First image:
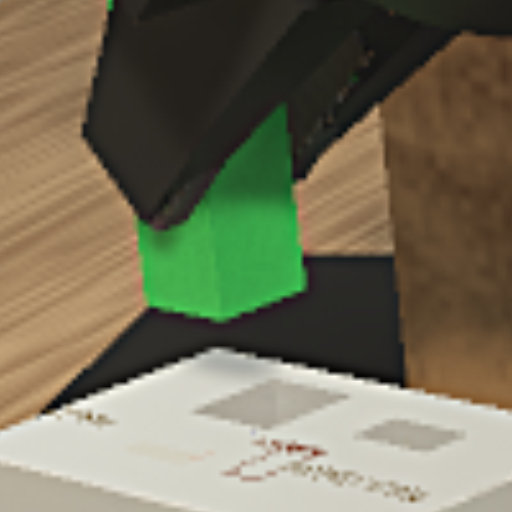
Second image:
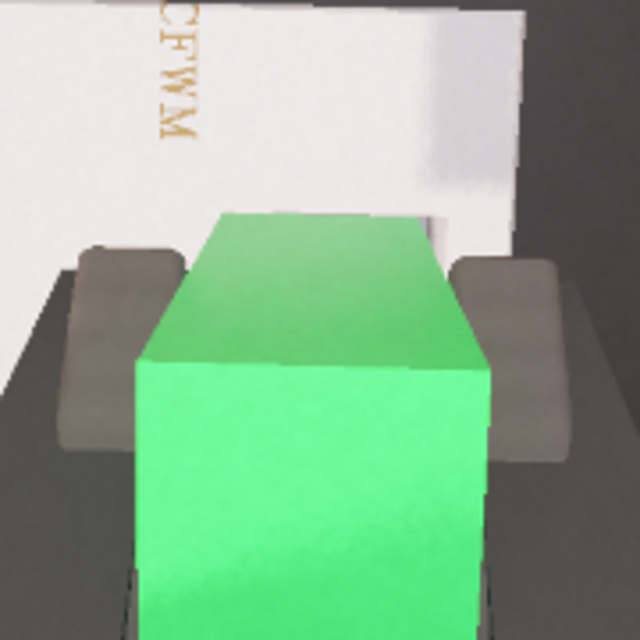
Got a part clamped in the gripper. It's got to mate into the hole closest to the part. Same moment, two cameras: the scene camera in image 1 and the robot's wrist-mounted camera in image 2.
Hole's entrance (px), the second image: (357, 299)
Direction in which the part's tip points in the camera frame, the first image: [0.12, 0.91, 0.39]
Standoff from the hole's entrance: 14.8 mm
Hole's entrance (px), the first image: (271, 403)
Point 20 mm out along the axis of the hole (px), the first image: (253, 252)
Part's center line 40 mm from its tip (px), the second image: (310, 514)
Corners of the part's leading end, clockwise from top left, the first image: (146, 305), (229, 273), (305, 289), (222, 320)
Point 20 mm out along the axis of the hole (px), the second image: (364, 359)
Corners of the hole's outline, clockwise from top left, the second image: (272, 211), (447, 216), (439, 384), (269, 380)

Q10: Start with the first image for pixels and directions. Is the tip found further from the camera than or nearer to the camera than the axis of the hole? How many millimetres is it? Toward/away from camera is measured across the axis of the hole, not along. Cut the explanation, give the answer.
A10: Nearer, 0.5 mm
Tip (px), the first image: (225, 297)
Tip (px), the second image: (317, 309)
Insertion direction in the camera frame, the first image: [0.12, 0.91, 0.39]
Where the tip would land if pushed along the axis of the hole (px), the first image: (238, 408)

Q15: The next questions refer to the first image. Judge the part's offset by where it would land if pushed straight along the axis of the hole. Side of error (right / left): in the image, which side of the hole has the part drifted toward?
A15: Left
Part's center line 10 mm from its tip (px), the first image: (216, 220)
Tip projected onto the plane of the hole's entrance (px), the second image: (318, 271)
